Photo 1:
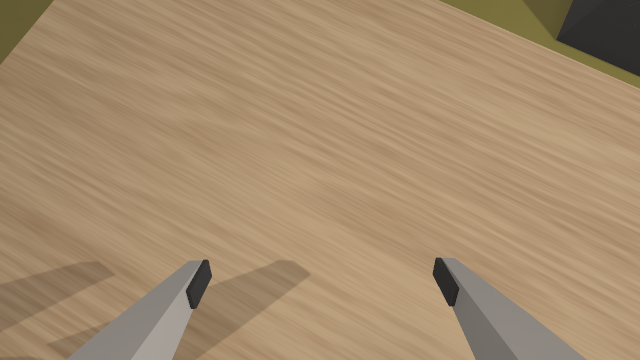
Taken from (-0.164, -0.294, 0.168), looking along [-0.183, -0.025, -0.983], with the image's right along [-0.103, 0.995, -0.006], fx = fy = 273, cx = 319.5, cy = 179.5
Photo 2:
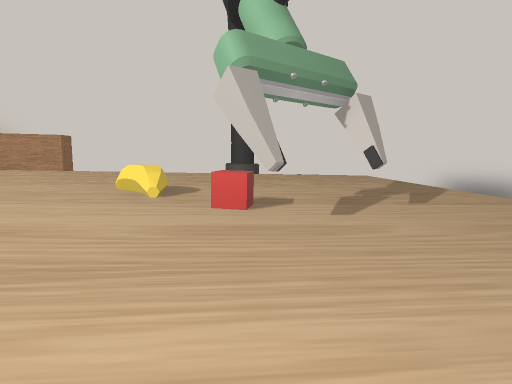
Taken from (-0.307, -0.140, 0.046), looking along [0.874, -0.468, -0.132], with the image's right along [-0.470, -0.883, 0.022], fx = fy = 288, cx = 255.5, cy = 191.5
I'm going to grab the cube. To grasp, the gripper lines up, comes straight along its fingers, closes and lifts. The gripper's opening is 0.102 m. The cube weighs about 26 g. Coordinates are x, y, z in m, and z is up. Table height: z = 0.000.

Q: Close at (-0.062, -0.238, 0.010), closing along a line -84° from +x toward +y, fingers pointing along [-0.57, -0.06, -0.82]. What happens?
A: It slips out as the fingers close.
